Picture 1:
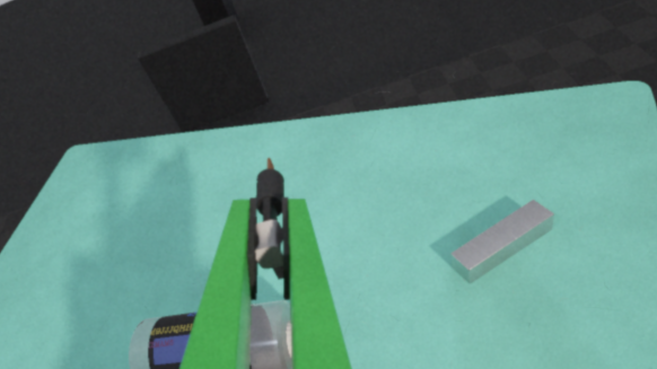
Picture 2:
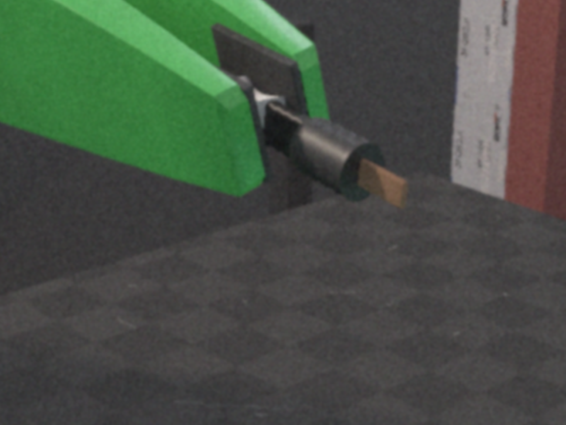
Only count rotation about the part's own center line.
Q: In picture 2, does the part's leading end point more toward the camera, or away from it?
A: Toward
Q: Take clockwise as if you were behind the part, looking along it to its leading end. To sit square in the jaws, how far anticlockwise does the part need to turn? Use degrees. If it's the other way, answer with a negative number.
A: -18
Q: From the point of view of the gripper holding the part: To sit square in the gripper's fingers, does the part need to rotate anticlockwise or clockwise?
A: Clockwise
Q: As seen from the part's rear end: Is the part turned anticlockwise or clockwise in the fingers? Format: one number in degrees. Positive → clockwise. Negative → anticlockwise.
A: -18
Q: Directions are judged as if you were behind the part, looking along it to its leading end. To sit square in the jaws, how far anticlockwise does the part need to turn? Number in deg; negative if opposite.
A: -18
